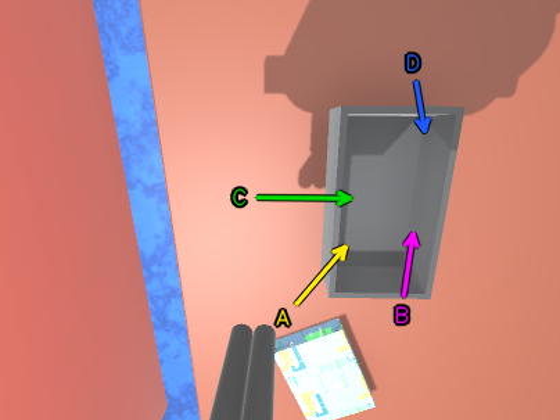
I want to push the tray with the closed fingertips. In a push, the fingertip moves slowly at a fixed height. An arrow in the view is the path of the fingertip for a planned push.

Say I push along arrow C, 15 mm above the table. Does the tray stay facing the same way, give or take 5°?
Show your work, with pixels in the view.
The push goes from [258, 197] to [349, 198].
In the view, it goes mostly right.
The center of mass is at [377, 201].
The push's line passes through the center of mass.
Pushing right, through the center of mass, slides it with almost no turn.
Answer: Yes.
